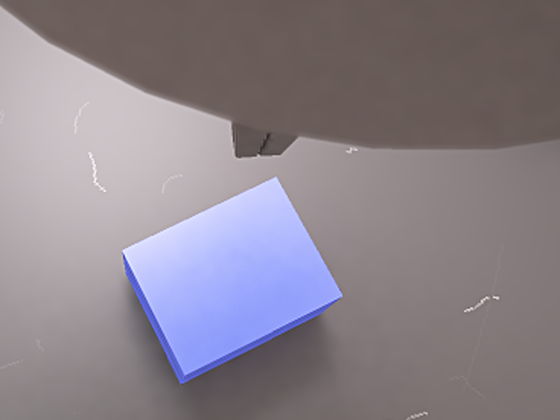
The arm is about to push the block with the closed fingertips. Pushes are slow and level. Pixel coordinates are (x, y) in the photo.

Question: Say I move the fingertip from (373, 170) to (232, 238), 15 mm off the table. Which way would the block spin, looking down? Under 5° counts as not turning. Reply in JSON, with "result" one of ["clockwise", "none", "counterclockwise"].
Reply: {"result": "counterclockwise"}
